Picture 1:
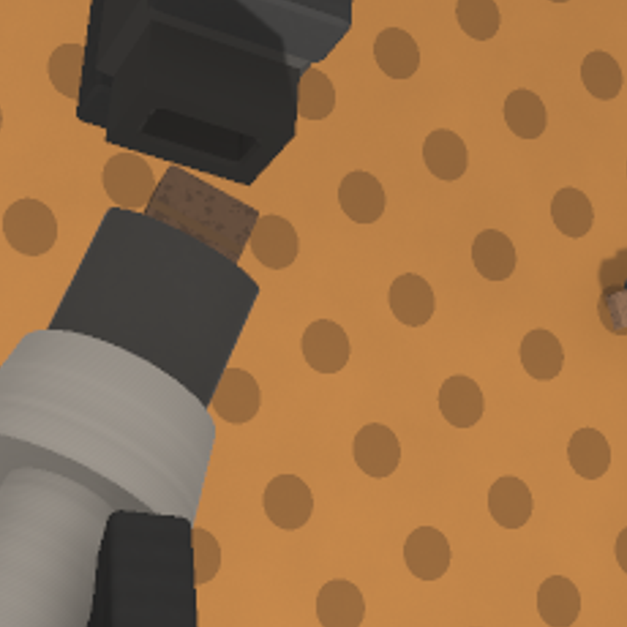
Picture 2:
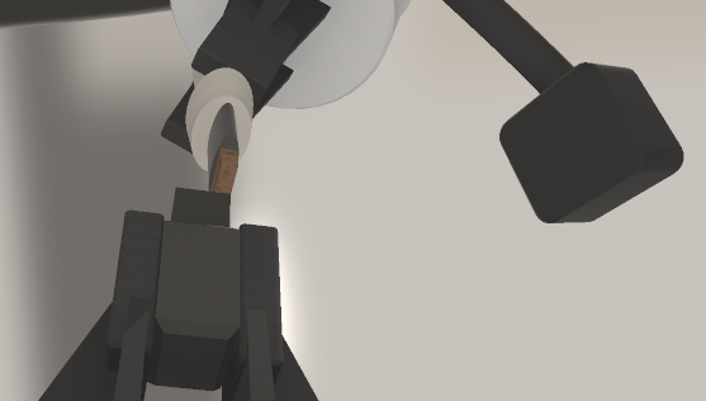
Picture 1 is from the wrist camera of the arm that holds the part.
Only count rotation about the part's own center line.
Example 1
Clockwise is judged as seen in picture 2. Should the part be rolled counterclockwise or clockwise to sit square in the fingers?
Clockwise
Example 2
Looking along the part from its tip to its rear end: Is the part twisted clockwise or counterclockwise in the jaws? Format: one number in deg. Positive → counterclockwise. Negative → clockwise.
9
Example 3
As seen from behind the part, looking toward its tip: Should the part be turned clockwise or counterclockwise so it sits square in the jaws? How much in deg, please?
Counterclockwise, 9°
